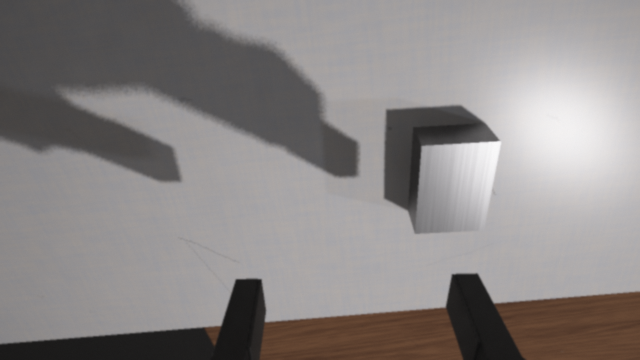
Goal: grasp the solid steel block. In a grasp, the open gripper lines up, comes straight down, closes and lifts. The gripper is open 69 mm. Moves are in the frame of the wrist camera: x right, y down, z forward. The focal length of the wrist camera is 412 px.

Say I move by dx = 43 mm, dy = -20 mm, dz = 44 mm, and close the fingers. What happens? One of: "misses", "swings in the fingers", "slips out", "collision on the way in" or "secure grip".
secure grip

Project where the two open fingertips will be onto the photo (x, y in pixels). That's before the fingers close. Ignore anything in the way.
(366, 228) and (509, 224)
